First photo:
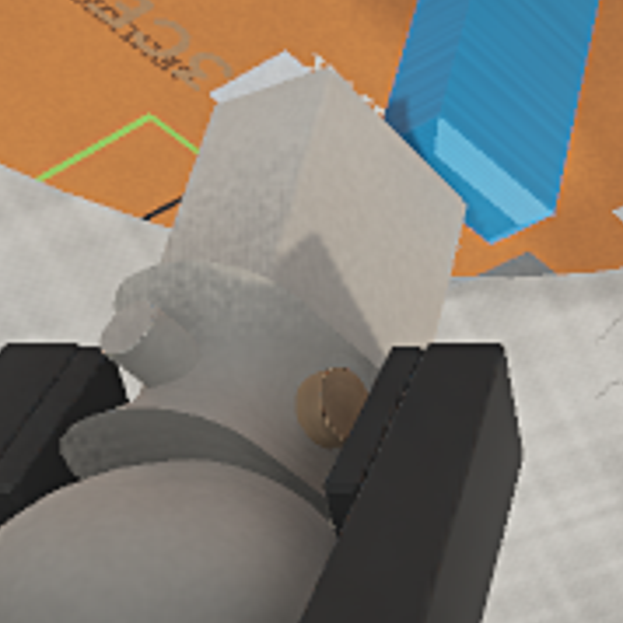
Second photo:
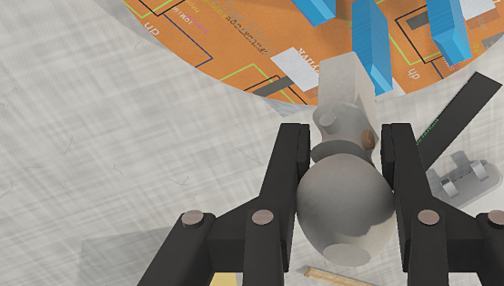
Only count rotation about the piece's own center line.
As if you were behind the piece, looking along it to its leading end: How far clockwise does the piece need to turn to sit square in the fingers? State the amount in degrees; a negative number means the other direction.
23
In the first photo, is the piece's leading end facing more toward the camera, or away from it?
away
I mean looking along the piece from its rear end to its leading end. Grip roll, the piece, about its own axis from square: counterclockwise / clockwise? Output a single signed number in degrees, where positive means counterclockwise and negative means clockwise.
23
